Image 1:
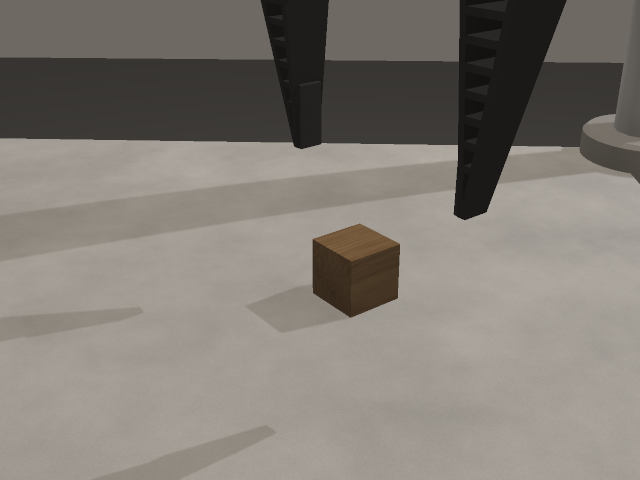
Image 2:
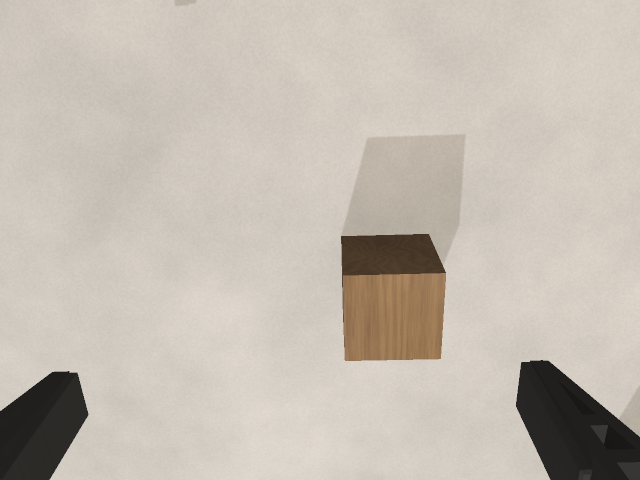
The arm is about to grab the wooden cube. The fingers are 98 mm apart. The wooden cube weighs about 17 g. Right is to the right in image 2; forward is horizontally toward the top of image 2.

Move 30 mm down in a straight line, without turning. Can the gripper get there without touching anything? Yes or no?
Yes
